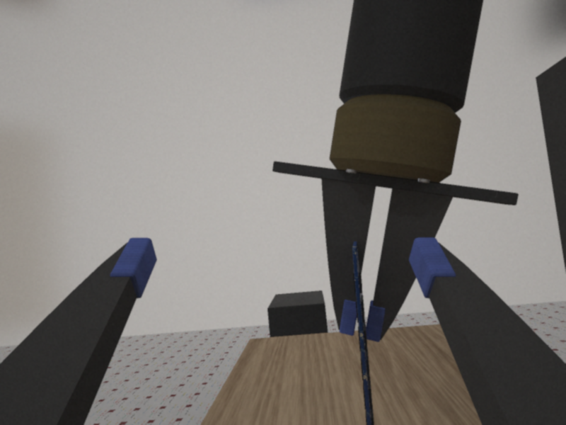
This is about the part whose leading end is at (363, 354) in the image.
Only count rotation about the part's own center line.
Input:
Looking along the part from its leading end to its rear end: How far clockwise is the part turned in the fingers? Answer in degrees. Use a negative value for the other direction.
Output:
-14
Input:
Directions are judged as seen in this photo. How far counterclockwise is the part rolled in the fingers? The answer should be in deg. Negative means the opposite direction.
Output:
14
